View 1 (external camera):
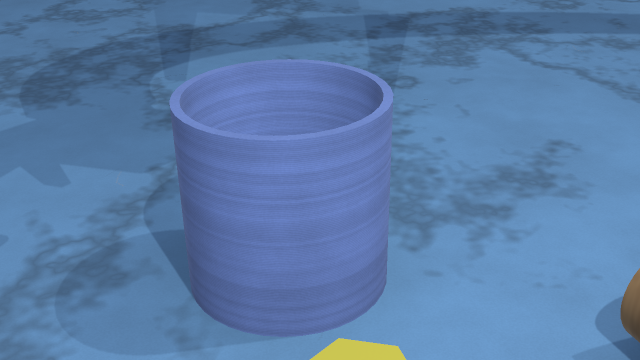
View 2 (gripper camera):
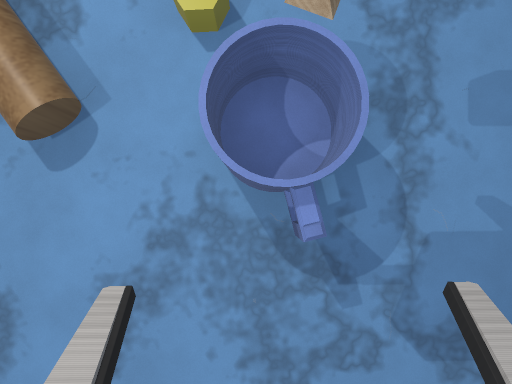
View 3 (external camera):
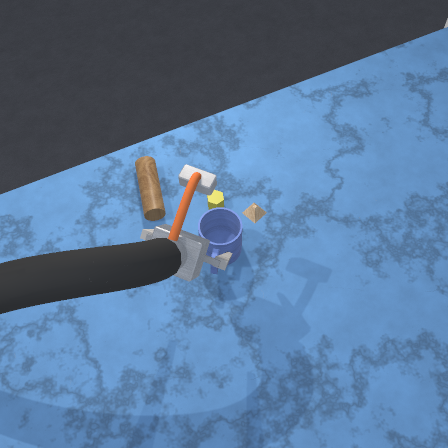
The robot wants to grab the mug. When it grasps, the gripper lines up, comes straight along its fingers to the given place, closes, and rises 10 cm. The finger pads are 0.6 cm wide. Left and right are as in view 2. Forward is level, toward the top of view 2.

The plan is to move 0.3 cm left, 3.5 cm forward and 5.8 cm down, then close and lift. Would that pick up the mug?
No

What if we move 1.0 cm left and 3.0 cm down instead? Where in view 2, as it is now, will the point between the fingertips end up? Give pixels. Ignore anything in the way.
(256, 271)

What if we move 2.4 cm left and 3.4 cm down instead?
(222, 270)
